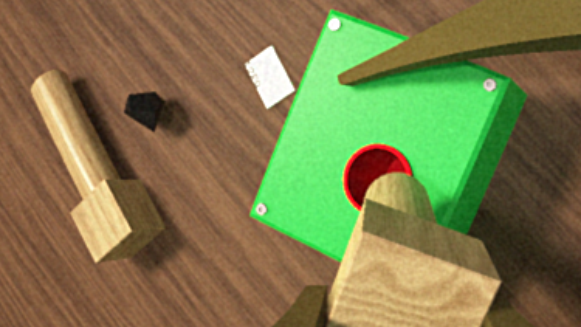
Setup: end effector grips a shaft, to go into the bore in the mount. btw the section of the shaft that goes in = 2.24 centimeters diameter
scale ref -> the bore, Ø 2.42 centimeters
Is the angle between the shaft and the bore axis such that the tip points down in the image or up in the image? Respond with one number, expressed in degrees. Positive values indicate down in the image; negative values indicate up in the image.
-11
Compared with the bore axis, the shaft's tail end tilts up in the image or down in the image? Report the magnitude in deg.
11° down
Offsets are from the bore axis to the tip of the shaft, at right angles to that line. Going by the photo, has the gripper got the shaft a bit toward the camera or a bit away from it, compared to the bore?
A bit toward the camera, 13 mm.
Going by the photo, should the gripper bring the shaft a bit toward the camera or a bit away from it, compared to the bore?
A bit away from the camera, 13 mm.
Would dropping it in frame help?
No
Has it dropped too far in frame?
Yes
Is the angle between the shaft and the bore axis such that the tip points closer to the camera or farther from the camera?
farther
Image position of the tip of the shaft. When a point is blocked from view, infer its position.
(397, 203)
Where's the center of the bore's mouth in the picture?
(376, 180)
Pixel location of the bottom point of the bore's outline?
(376, 212)
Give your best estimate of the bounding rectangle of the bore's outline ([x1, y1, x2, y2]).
[346, 147, 407, 212]
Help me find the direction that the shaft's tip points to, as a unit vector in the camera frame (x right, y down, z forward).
[0.00, -0.30, 0.95]
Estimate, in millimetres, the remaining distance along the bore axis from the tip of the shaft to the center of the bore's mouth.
17 mm
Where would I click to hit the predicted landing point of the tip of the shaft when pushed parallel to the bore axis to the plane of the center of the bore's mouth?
(411, 203)
